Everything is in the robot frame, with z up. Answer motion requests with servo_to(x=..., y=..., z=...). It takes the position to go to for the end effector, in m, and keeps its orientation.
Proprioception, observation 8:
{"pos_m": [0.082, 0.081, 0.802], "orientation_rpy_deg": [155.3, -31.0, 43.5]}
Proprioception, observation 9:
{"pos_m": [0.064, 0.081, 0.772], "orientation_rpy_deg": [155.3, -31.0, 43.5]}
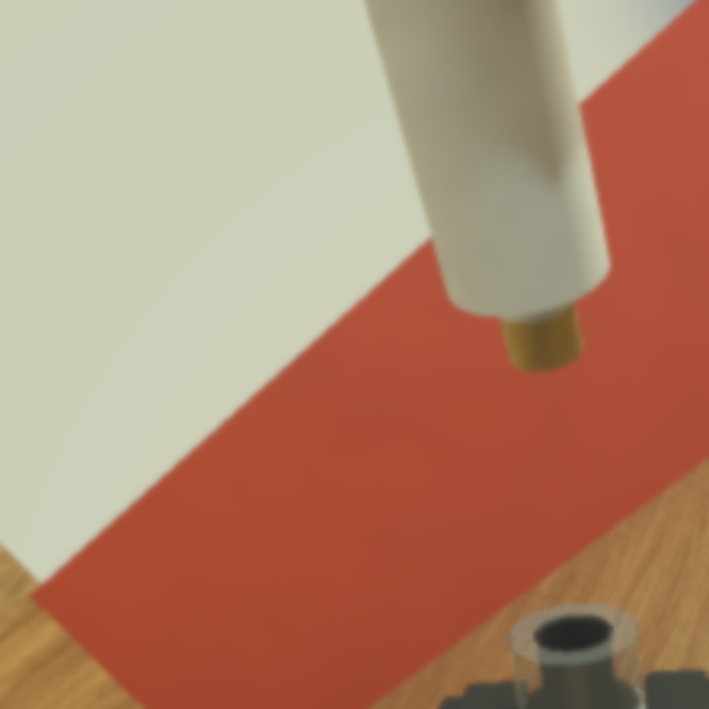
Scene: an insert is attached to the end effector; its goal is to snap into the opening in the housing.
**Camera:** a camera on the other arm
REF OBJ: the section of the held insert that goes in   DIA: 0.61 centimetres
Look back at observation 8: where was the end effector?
[0.082, 0.081, 0.802]
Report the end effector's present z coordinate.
0.772
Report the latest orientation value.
[155.3, -31.0, 43.5]
